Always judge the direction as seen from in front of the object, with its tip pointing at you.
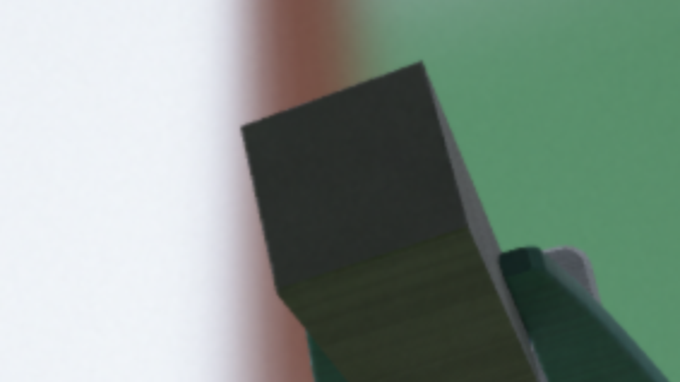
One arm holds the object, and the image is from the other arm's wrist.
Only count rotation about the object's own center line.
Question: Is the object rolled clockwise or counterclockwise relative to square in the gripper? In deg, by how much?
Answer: 1.4° counterclockwise
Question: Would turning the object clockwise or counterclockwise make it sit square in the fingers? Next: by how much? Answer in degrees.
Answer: 1.4° clockwise
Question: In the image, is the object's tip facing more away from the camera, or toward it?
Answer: Toward
